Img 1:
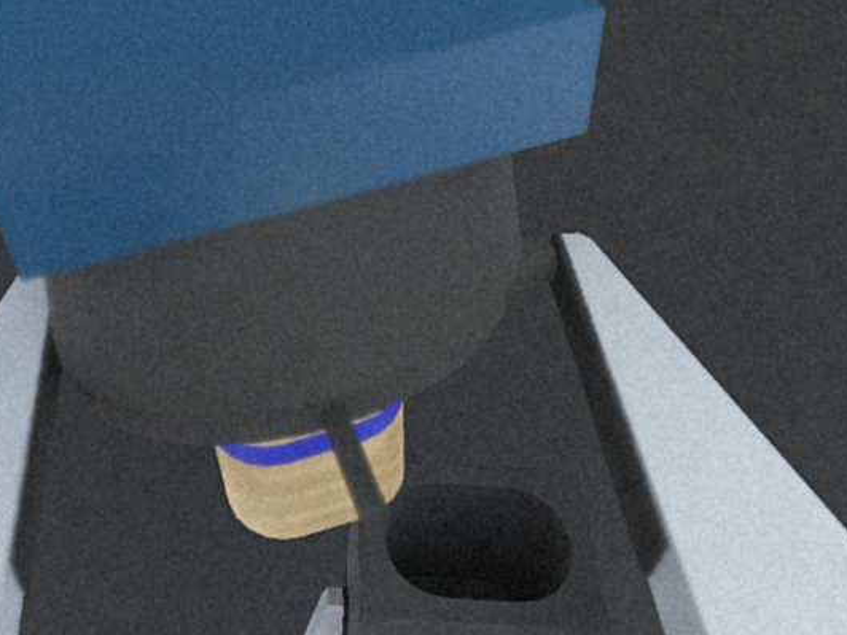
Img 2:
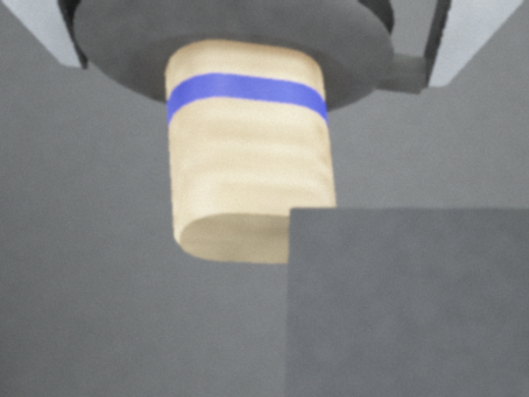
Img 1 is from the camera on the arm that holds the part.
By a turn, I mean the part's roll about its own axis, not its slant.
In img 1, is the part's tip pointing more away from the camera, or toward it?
Away
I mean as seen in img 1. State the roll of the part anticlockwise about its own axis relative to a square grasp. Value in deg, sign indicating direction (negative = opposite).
13
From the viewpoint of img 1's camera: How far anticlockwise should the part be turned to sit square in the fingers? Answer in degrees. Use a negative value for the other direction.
-13
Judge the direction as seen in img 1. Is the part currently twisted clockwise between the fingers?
No
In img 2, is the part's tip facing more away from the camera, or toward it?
Toward
